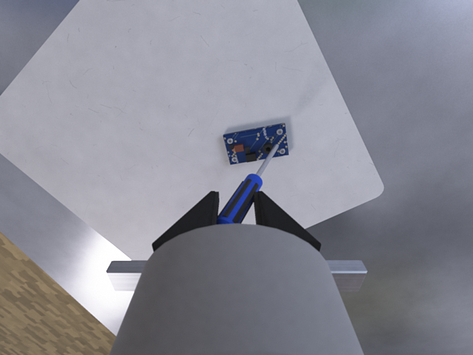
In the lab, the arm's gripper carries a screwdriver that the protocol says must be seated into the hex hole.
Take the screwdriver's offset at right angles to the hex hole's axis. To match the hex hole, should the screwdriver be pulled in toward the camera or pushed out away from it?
Pushed out

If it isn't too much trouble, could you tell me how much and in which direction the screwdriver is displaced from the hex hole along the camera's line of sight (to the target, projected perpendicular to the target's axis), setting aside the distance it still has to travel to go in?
5.2 mm toward the camera

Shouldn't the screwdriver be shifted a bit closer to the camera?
No

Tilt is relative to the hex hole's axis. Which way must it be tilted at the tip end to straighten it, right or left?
left

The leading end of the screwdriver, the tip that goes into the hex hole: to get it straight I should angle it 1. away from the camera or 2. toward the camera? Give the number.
1

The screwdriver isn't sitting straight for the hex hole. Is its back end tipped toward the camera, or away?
Away

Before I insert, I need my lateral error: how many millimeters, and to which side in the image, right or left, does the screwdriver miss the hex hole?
7.8 mm, right

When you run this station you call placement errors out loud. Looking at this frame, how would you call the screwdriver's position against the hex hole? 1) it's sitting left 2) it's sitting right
2

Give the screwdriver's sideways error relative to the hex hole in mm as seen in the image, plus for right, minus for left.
+7.8 mm
